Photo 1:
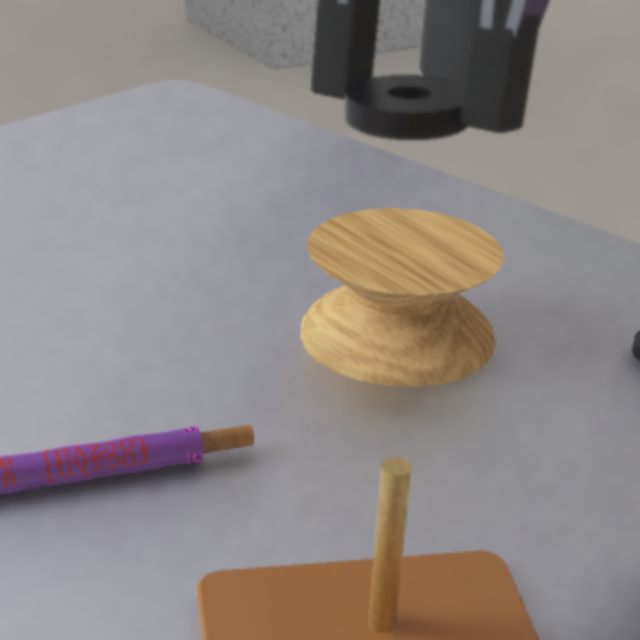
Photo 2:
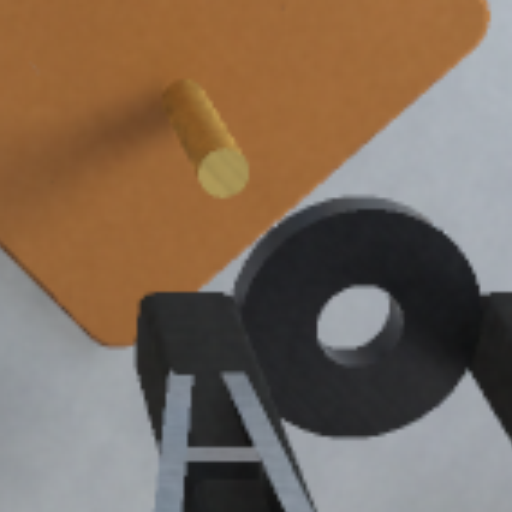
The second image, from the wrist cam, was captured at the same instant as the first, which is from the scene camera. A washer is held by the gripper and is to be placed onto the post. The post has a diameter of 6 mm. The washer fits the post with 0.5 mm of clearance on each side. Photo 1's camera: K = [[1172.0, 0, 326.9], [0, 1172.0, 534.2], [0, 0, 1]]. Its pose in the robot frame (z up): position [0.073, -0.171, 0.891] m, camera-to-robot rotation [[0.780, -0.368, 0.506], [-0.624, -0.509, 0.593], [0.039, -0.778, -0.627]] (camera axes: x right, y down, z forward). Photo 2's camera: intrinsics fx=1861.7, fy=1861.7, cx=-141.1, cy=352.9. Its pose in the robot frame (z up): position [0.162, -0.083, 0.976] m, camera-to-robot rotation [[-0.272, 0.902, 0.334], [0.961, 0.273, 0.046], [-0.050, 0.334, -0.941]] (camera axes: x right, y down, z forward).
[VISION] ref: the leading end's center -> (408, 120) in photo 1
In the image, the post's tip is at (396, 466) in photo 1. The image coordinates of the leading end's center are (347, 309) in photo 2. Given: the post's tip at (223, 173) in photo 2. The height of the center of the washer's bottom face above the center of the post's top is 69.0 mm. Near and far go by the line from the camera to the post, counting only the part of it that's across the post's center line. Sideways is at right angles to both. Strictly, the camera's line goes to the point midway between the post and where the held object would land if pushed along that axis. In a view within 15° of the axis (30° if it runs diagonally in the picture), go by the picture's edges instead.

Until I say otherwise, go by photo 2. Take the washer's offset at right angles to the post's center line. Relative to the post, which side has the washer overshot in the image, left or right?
Right
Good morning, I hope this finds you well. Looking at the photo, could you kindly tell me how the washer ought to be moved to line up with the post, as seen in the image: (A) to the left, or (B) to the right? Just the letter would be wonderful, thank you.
A
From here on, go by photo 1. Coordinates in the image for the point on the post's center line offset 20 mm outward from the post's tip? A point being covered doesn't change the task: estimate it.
(404, 378)
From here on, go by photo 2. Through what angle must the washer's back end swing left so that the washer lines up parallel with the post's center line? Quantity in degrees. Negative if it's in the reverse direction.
2
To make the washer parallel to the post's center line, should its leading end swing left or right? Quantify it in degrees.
Right, 2 degrees
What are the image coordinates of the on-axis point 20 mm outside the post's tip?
(248, 217)
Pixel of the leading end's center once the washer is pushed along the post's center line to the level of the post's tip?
(232, 128)
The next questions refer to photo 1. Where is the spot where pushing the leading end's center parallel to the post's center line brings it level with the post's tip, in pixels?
(378, 477)
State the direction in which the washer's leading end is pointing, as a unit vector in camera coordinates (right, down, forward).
[-0.01, 0.80, 0.60]
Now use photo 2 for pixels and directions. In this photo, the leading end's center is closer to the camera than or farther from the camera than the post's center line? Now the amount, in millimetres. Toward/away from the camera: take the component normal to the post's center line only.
Closer, 4.3 mm
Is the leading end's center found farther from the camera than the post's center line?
No
